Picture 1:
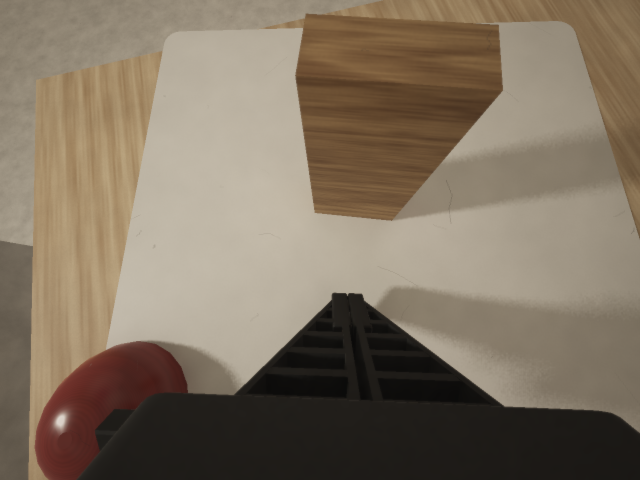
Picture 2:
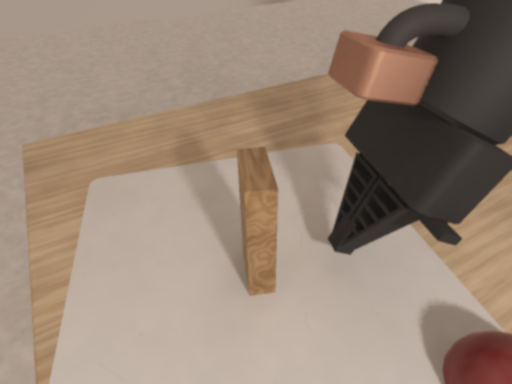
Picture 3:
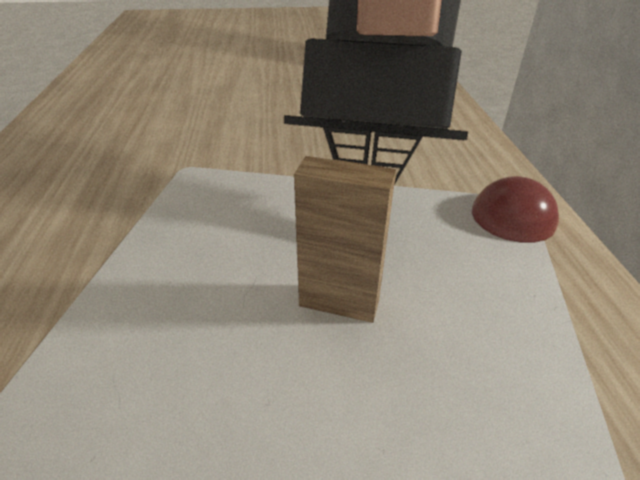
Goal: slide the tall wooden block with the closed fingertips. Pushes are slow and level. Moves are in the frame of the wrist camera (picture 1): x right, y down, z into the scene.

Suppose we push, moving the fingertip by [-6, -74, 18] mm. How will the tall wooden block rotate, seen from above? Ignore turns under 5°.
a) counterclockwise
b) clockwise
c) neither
b

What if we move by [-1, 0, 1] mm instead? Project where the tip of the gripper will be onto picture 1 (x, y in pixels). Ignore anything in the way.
[344, 306]

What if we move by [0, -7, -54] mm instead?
[368, 337]
